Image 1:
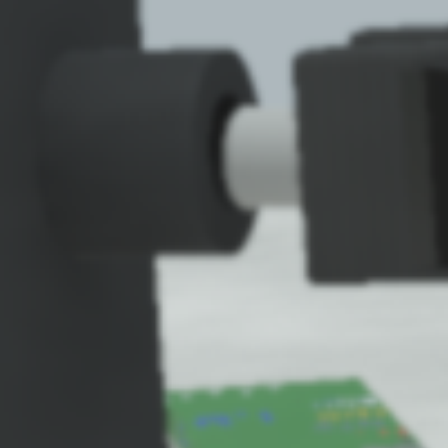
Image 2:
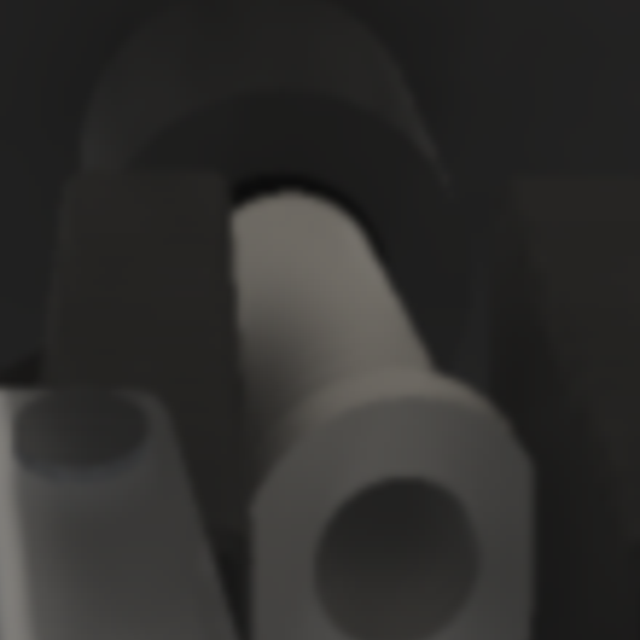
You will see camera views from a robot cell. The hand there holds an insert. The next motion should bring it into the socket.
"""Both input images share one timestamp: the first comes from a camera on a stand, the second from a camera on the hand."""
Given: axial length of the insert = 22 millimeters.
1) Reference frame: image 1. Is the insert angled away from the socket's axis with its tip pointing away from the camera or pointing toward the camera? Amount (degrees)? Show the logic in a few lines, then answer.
If it were straight, the insert would be seen about 70° from end-on
It's seen about 65° from end-on
Its back end leans 70 - 65 = 5° toward the camera, so its tip points away from the camera
So: away, 5 degrees

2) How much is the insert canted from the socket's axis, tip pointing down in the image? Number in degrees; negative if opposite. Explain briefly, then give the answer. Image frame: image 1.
Tip at (246, 157)
10 mm back along its center line: (342, 157)
If it were straight, that would be at (346, 155)
The difference has a component of 2.6 px down in the image
At about 10.57 px/mm, that's 2.6 / 10.57 = 0.2 mm
Its back end leans asin(0.2 / 10) = 1° that way, so its tip points up in the image
So: -1
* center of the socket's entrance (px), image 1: (229, 151)
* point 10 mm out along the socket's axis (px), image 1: (328, 149)
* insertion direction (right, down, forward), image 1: [-0.91, 0.03, 0.41]
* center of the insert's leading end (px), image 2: (282, 290)
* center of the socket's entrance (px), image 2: (277, 284)
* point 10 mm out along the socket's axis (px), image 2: (300, 393)
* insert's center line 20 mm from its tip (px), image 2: (385, 534)
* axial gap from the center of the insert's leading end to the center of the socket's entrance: 1.7 mm
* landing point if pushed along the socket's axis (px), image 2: (279, 273)
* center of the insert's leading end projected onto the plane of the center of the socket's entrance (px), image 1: (229, 157)
